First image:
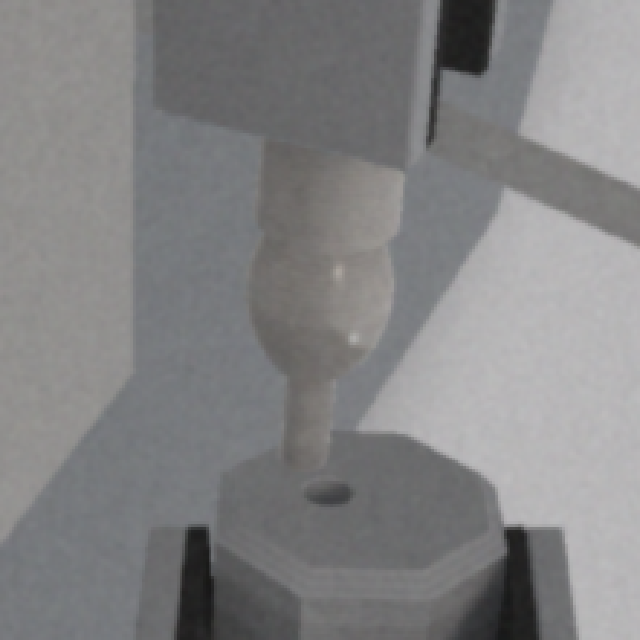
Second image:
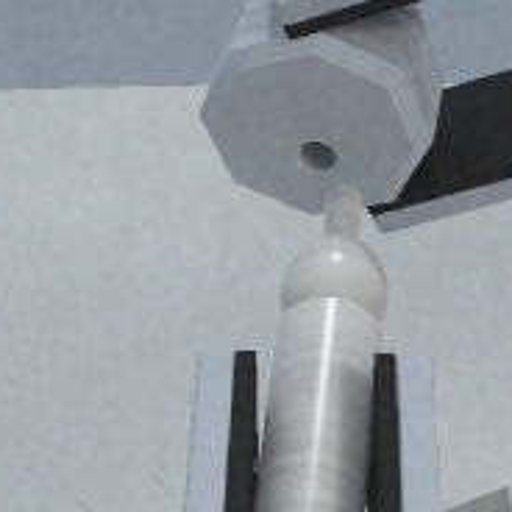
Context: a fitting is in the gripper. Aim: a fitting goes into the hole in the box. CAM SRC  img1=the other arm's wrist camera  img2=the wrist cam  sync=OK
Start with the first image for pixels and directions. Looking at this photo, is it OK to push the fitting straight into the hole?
Not yet. Swing the fitting's back end 6° to the far side, pivoting on its tip. Shift the fitting 2 mm right and 4 mm to the far side. Then slide it straight in.
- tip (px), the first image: (303, 458)
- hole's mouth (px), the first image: (328, 490)
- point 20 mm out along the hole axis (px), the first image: (341, 296)
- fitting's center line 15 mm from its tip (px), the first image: (316, 315)
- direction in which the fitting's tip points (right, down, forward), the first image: [-0.11, 0.78, 0.61]
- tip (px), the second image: (344, 199)
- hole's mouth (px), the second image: (317, 158)
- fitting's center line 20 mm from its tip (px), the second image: (331, 311)
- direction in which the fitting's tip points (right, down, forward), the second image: [0.06, -0.67, 0.74]
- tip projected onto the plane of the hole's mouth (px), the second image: (352, 168)
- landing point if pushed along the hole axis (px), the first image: (300, 511)
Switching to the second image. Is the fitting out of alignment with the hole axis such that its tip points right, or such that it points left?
left
